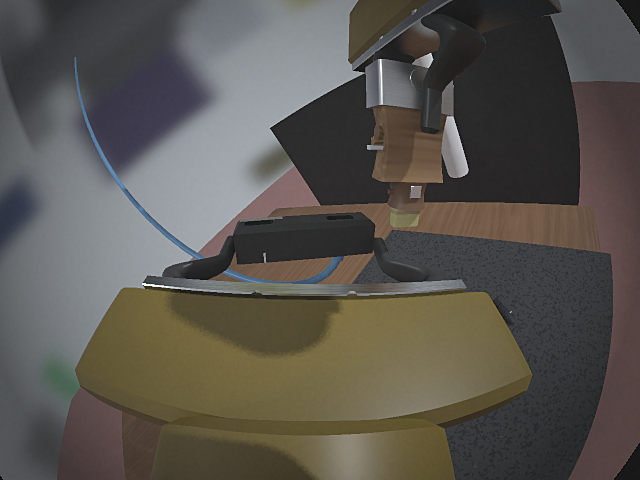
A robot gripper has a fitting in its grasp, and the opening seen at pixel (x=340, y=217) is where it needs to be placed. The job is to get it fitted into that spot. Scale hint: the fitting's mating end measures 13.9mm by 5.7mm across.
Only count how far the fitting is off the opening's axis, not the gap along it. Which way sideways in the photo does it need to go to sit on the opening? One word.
left
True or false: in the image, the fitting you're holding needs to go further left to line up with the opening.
True
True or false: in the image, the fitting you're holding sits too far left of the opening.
False
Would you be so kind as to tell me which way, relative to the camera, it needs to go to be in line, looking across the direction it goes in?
Away from the camera
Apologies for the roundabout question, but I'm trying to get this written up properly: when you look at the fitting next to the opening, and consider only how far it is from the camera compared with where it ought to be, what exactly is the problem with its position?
It's too close to the camera
